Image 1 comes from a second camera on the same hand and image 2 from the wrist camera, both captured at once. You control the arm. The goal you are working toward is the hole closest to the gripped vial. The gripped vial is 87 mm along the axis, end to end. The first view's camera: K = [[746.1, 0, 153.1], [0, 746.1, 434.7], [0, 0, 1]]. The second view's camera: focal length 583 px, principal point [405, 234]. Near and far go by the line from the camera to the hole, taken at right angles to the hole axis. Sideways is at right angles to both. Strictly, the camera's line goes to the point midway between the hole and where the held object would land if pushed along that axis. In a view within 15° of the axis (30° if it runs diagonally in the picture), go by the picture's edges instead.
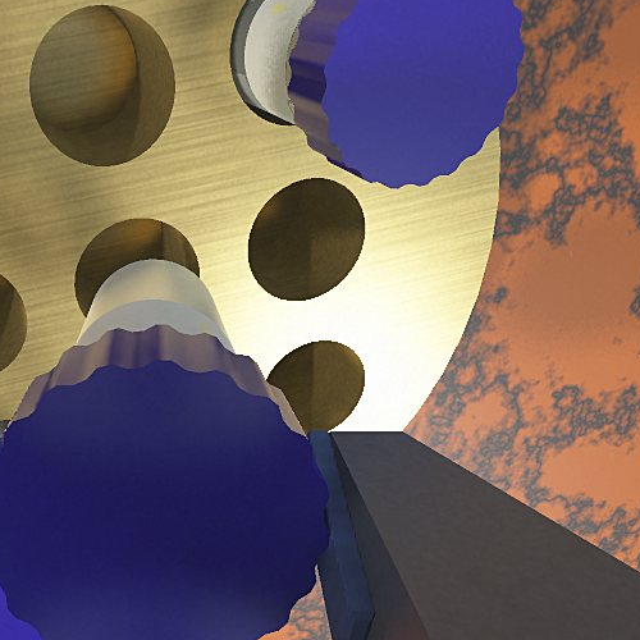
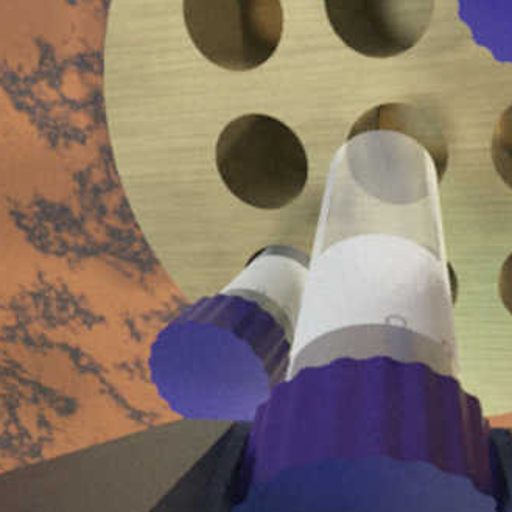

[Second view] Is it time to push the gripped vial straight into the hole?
Not yet. Swing the gripped vial's tail end 12° left and 12° up in the image, pivoting on its tip. Move the gripped vial 1.5 mm left. Then push it straight in.
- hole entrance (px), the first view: [138, 282]
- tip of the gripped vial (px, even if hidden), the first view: [153, 323]
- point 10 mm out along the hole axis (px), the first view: [147, 298]
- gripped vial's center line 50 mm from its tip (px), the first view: [153, 402]
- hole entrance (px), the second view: [395, 155]
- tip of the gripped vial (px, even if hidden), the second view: [382, 177]
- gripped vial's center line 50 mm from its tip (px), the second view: [376, 320]
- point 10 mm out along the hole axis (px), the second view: [387, 164]
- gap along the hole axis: 22.6 mm
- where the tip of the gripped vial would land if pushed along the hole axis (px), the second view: [401, 154]
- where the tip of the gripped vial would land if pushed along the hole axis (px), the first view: [131, 284]

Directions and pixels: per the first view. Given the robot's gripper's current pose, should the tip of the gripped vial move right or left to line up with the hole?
right
